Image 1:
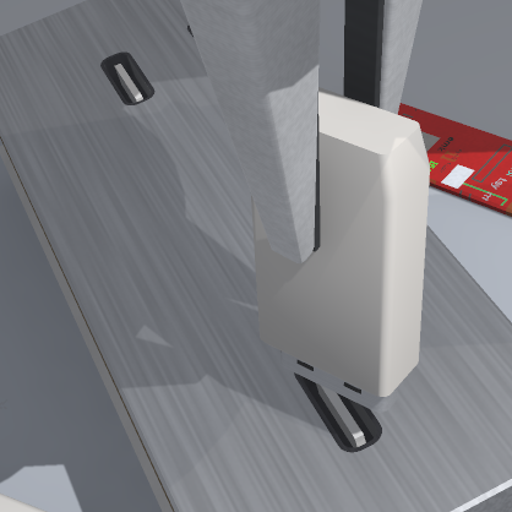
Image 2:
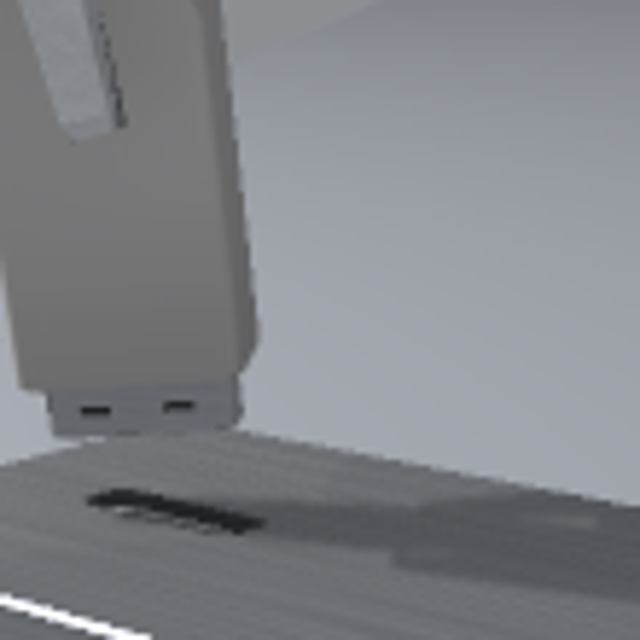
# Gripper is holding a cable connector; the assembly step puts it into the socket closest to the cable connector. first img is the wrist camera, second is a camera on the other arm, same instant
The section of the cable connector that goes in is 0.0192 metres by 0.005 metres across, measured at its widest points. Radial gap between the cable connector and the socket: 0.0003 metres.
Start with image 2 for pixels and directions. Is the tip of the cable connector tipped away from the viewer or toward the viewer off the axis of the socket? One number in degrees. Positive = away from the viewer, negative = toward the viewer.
9
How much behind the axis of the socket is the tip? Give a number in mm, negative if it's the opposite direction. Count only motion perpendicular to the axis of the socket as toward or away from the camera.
2.2
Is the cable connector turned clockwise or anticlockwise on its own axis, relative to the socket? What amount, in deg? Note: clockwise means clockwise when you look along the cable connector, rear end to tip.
anticlockwise, 31°
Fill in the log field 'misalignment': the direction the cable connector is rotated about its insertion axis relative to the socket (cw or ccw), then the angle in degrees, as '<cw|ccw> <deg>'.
ccw 31
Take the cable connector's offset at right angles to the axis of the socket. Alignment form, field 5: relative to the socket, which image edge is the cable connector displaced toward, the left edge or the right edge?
Left edge
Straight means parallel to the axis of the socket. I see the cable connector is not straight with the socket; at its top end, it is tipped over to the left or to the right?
It is tipped to the left.
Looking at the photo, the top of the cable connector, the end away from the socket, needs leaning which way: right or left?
right
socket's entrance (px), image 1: (336, 400)
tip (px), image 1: (338, 380)
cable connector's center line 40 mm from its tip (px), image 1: (337, 159)
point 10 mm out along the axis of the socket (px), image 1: (325, 359)
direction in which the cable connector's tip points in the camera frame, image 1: [0.01, 0.76, 0.65]
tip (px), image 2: (146, 425)
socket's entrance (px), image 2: (172, 511)
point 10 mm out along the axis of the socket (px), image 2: (173, 414)
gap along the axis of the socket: 8.4 mm
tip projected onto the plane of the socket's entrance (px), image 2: (146, 506)
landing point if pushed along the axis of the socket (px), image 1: (348, 414)
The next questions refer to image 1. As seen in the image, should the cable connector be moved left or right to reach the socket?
Left
